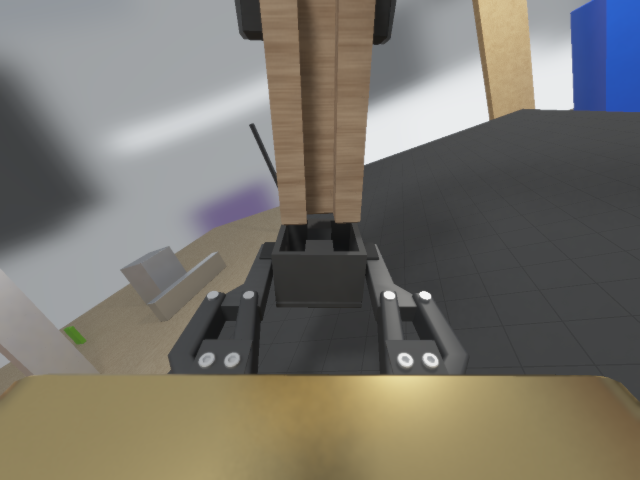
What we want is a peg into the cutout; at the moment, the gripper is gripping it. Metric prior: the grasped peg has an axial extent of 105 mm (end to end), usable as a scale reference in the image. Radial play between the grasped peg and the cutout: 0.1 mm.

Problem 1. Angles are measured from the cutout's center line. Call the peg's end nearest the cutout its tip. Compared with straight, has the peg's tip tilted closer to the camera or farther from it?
Farther from the camera.

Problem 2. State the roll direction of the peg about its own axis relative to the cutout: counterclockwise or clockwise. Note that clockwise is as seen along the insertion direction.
counterclockwise

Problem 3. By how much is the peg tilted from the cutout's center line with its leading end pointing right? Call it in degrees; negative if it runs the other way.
1

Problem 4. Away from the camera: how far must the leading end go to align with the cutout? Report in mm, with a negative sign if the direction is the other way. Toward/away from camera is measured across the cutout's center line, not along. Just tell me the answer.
-8

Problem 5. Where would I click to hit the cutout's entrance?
[319, 233]

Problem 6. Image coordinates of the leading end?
[319, 209]

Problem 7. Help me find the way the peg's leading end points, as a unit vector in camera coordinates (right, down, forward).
[0.01, 0.87, 0.50]

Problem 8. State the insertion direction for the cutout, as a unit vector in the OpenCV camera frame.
[0.00, 0.89, 0.46]

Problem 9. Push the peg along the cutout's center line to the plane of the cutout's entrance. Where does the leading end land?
[319, 227]
